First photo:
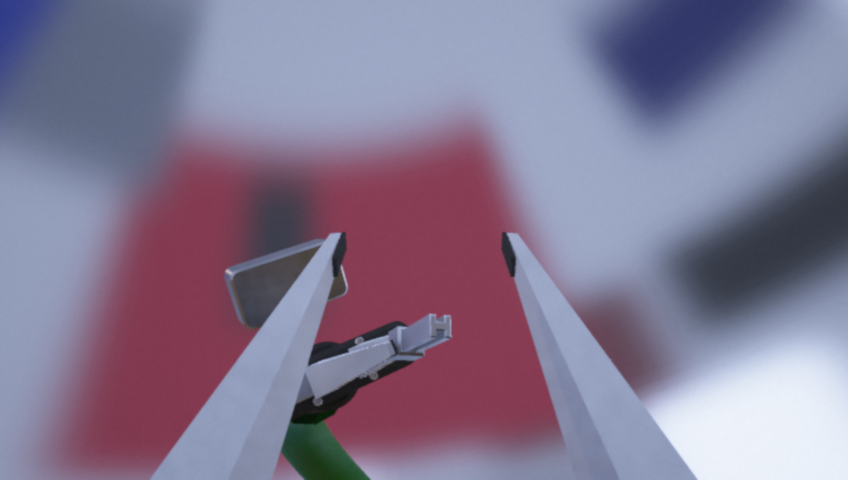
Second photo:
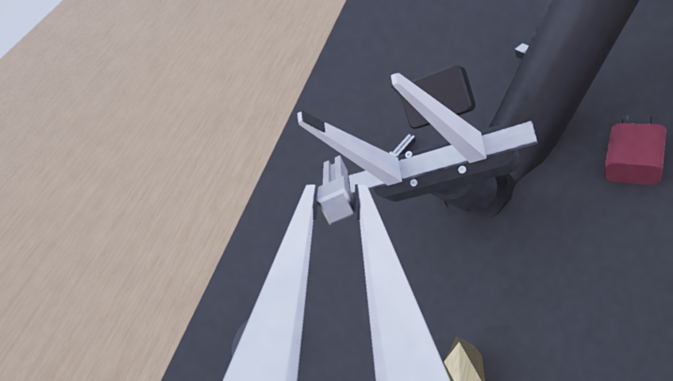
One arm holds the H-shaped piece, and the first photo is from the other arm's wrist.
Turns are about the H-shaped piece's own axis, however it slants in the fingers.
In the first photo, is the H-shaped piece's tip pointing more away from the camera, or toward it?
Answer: toward

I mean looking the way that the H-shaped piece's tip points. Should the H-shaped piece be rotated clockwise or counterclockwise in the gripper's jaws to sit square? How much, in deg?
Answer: 25° clockwise

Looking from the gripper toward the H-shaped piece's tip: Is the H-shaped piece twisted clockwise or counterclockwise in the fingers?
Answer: counterclockwise

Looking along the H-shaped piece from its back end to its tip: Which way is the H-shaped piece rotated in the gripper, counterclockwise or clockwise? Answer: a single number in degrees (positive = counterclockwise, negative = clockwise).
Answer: 25

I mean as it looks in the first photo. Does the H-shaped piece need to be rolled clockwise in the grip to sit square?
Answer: no
